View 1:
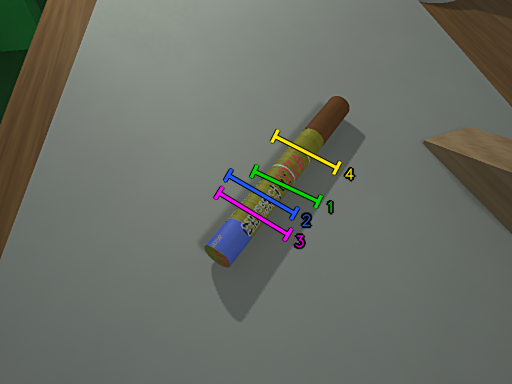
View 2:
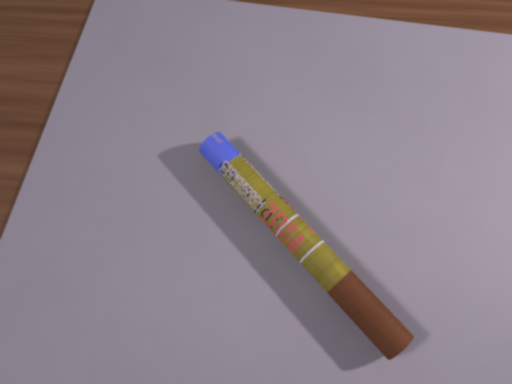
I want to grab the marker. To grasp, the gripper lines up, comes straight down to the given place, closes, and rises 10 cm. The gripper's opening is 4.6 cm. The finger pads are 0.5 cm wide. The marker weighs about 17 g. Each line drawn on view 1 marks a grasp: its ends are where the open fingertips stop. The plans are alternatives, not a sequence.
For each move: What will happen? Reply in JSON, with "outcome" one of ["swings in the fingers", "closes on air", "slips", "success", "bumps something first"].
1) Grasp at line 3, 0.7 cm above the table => {"outcome": "success"}
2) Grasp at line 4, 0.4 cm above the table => {"outcome": "success"}
